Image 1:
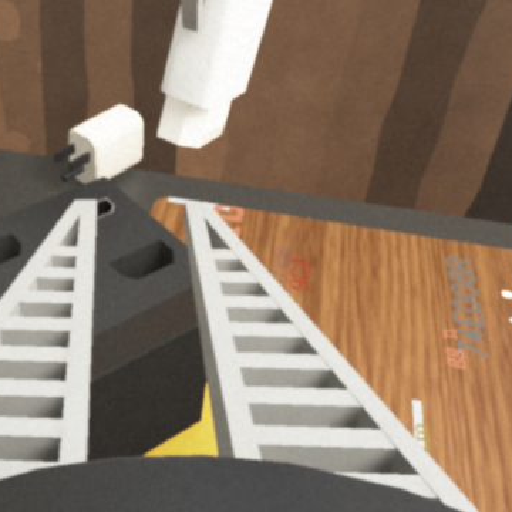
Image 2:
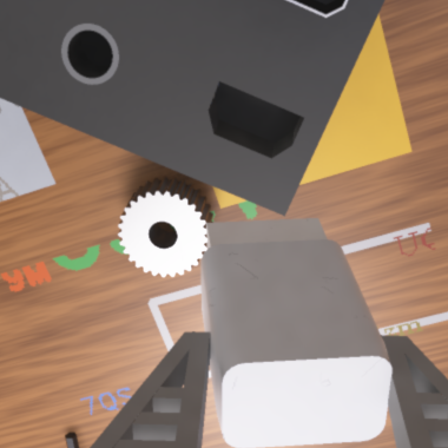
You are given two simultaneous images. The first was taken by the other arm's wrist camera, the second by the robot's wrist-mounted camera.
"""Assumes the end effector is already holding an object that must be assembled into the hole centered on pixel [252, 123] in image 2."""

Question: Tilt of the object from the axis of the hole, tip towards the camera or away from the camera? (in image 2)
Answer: Towards

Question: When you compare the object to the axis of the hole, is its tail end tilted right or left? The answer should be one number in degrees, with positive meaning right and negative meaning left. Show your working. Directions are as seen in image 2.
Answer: Tip at (261, 247)
50 mm back along its center line: (304, 397)
If it were straight, that would be at (239, 377)
The difference has a component of 68.4 px right
At about 6.54 px/mm, that's 68.4 / 6.54 = 10.5 mm
Its tail end leans asin(10.5 / 50) = 12° that way, so its tip points left
Final answer: 12

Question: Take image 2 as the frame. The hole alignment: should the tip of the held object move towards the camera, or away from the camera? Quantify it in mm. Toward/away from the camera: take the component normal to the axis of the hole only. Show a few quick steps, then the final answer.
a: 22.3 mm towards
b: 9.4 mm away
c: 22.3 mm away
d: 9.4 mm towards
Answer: Image 2: tip at (261, 247), hole at (252, 123)
Image 1: tip at (192, 133), hole at (145, 260)
Let g be the gap along the axis, d the offset away from image 2's camera, and s the offset to the right in image 2
s ≈ 8.0 mm
In image 2 it looks 22.6 mm out along the axis: 0.27 g + 0.96 d - 0.06 s = 22.6
In image 1 it looks 38.8 mm out along the axis: 0.75 g - 0.44 d + 0.5 s = 38.8
Solving: g = 51.9 mm, d = 9.4 mm
Final answer: d

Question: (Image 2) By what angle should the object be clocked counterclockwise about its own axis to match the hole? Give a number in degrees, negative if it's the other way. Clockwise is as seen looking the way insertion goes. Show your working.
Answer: Across its tip, its midline runs from (206, 249) to (316, 244)
Matched to the hole, that would run from (210, 231) to (311, 262)
So it's rolled about 21° counterclockwise
Final answer: -21

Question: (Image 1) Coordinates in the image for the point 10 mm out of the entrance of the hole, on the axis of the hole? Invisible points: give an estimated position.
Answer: (146, 238)

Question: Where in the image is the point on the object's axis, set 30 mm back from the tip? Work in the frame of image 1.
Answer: (217, 36)

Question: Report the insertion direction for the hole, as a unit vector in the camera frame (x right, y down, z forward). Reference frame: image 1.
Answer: [0.03, 0.77, 0.63]

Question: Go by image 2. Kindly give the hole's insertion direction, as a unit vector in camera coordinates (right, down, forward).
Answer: [0.12, -0.51, 0.85]

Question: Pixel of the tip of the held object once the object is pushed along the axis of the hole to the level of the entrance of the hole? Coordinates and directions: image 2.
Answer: (275, 166)

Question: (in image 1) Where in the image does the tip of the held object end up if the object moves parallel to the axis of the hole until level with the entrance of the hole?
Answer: (181, 262)
